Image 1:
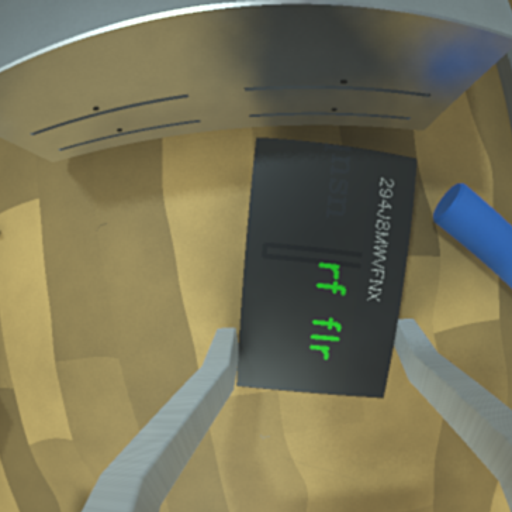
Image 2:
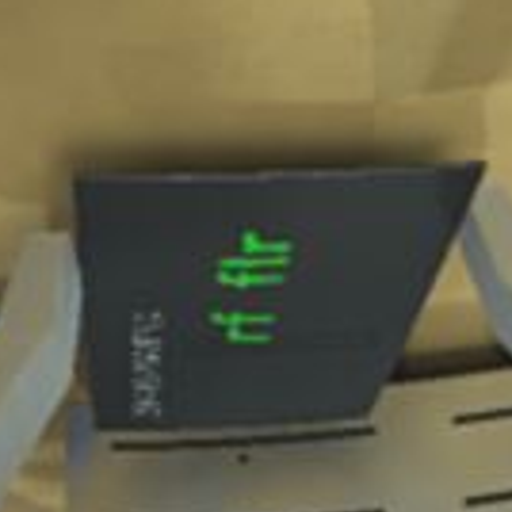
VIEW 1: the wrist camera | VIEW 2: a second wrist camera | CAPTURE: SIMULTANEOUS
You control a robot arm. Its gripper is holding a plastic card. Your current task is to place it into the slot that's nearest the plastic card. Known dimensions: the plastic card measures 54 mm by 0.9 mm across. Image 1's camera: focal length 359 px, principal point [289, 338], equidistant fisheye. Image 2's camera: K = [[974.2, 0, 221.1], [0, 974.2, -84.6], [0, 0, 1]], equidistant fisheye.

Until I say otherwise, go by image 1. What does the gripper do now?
Tilt the plastic card's rear end 9.2 degrees right and 5.2 degrees to the near side, pivoting on its tip. Roll it 2.2 degrees clockwise, as seen from its rear end. Move the plastic card 1 mm left and 1 mm to the near side. Then push it straight in.
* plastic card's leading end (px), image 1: [338, 145]
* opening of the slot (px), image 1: [332, 113]
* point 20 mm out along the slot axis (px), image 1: [337, 168]
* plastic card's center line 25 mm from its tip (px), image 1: [331, 218]
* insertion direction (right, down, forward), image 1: [-0.05, -0.99, -0.16]
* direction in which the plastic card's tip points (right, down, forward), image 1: [0.10, -0.96, -0.27]
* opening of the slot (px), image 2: [242, 441]
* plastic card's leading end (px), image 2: [233, 426]
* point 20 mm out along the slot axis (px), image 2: [237, 417]
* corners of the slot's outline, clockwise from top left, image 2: [111, 442], [373, 425], [374, 435], [111, 451]
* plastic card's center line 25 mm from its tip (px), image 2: [244, 375]
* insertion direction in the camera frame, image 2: [0.07, 0.70, 0.71]
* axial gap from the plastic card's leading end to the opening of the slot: 12 mm
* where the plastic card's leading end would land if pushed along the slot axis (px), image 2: [236, 440]
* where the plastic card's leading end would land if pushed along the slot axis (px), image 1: [335, 114]
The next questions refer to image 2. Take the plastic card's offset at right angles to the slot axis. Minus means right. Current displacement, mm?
1 mm
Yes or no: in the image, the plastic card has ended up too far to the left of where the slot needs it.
Yes
